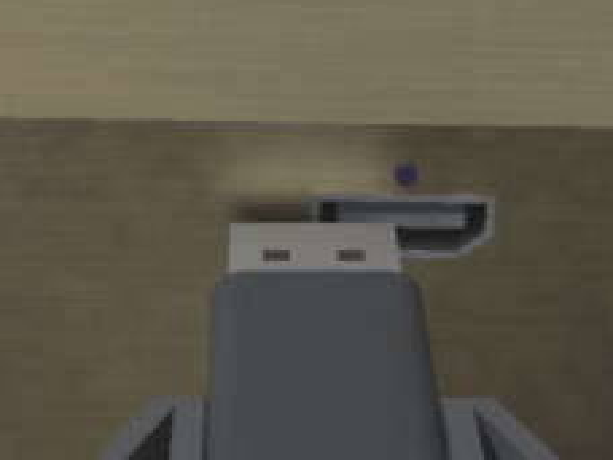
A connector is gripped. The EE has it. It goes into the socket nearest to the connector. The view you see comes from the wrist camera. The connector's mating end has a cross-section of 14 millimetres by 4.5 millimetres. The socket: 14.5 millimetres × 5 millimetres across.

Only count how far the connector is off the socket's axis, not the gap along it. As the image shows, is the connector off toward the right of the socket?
No
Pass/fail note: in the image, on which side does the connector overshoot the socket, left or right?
Left
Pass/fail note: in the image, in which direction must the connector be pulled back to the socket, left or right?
Right
